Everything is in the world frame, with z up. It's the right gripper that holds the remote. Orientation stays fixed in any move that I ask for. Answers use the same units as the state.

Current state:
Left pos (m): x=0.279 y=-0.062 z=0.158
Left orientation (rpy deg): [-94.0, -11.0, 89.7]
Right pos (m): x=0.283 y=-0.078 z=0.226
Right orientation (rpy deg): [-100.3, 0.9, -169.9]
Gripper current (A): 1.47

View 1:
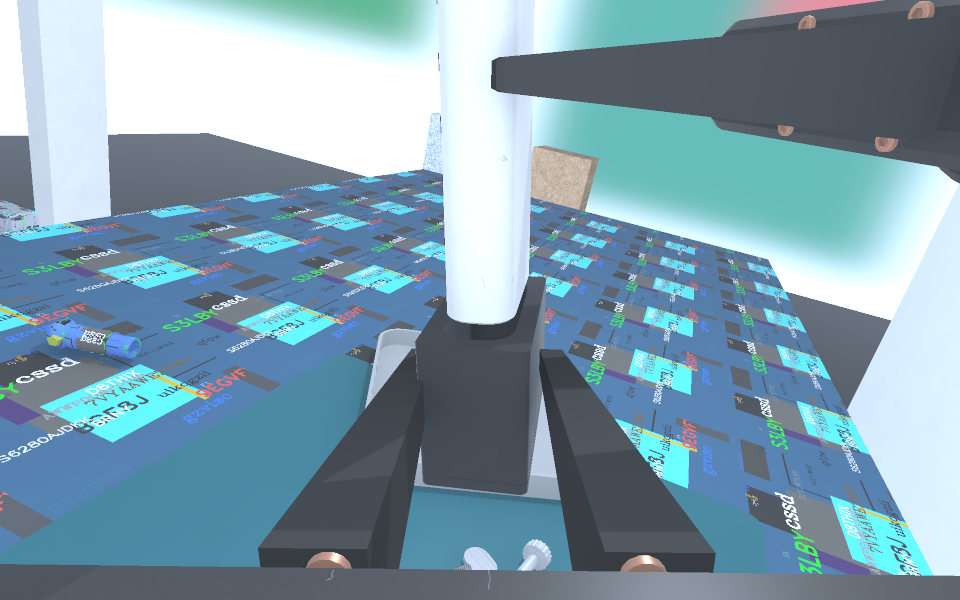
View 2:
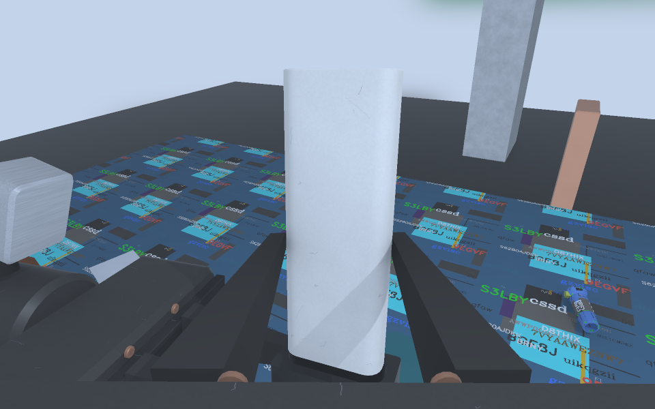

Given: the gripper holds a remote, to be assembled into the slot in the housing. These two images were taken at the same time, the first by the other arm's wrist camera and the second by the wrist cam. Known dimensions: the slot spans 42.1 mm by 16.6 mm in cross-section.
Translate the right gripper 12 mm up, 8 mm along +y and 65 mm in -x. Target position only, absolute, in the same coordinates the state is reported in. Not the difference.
x=0.218 y=-0.070 z=0.238
